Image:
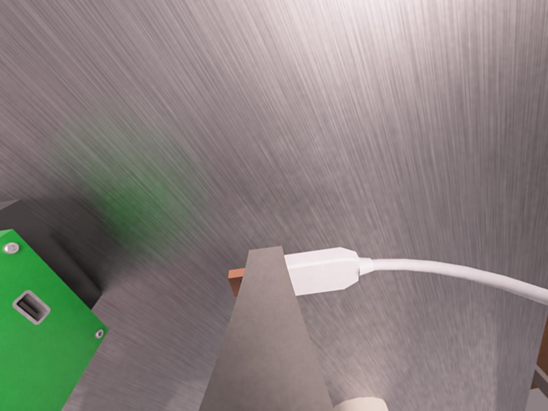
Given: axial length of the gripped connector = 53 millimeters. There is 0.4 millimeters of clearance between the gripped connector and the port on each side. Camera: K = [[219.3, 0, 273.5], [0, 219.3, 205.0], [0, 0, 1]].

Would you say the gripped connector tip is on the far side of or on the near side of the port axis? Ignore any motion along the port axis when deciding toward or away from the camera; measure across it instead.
Far side
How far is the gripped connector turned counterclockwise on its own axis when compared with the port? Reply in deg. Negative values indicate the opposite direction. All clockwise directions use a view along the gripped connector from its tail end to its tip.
0
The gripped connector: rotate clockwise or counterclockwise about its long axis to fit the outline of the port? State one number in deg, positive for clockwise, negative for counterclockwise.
0
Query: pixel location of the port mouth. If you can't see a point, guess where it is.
(32, 307)
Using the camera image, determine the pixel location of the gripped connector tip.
(231, 283)
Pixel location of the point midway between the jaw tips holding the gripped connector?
(270, 271)
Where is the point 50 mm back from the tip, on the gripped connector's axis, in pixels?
(349, 267)
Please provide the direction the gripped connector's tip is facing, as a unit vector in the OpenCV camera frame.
[-0.99, 0.15, 0.03]
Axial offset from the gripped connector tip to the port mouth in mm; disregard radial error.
83.5 mm
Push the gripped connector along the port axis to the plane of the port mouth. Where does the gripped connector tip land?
(42, 308)
